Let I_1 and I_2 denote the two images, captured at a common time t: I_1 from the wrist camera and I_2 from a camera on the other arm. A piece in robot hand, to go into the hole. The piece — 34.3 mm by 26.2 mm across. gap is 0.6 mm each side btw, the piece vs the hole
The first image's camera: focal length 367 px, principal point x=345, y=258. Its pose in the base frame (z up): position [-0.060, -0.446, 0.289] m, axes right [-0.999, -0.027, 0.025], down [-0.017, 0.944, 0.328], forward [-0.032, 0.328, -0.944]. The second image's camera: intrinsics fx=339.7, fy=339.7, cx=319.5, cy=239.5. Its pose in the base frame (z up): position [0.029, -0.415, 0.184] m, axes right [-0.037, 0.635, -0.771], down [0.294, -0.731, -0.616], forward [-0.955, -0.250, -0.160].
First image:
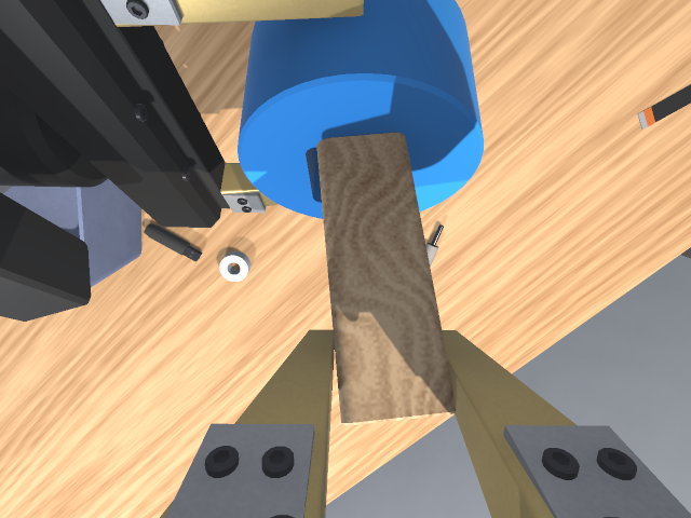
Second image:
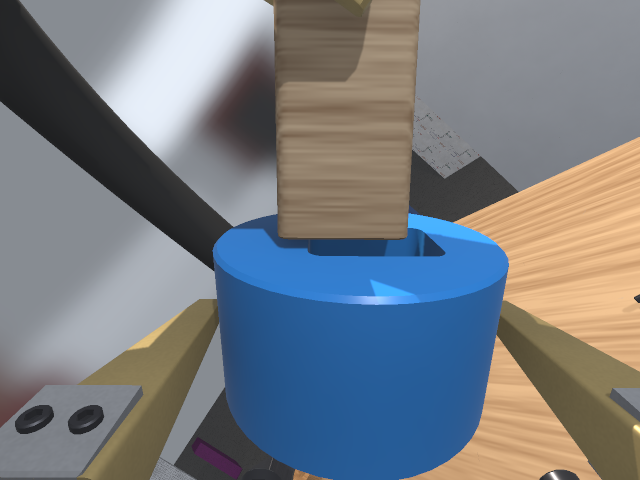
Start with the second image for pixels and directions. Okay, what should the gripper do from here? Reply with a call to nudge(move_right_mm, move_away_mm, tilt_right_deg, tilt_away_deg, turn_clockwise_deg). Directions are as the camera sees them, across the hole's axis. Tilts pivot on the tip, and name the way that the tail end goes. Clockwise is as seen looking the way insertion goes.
nudge(8.9, -2.6, 1, -6, 0)

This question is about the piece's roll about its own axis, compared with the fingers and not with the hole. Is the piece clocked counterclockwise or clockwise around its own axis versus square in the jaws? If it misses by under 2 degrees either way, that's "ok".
ok
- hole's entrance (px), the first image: x=348, y=178
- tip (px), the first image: x=359, y=168
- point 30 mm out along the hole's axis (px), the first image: x=348, y=258
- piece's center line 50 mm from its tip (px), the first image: x=379, y=318
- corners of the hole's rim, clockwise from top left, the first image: x=304, y=146, x=393, y=147, x=382, y=203, x=313, y=202
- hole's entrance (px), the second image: x=370, y=240
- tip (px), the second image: x=340, y=231
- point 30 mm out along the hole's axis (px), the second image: x=376, y=129
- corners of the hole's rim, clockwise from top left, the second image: x=310, y=227, x=419, y=227, x=450, y=256, x=306, y=255
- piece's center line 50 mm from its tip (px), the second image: x=343, y=45
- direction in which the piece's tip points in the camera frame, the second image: [-0.01, 0.98, 0.19]
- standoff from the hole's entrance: 0.0015 m
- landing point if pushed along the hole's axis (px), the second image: x=340, y=236
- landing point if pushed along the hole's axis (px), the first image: x=359, y=164

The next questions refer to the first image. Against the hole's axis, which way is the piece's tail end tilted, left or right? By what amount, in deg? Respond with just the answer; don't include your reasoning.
right, 6 degrees
